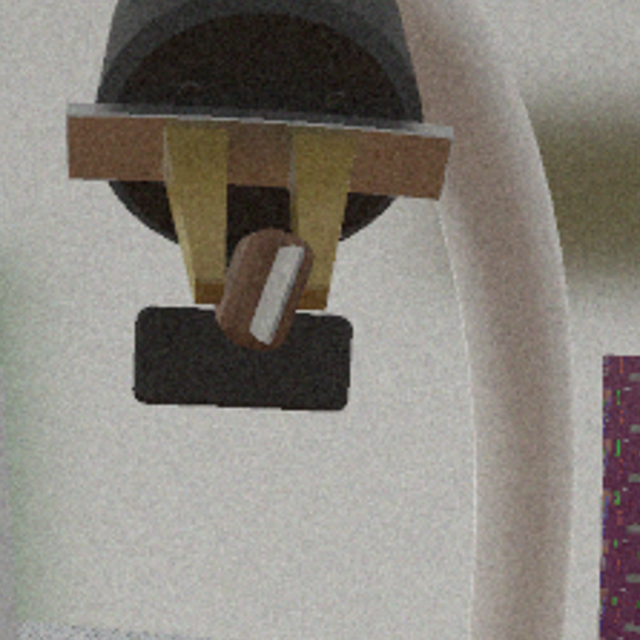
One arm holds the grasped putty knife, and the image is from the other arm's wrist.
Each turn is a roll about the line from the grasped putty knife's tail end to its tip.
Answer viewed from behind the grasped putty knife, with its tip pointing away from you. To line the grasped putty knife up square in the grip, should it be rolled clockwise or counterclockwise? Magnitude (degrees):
16° clockwise
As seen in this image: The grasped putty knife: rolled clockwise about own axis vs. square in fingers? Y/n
Yes
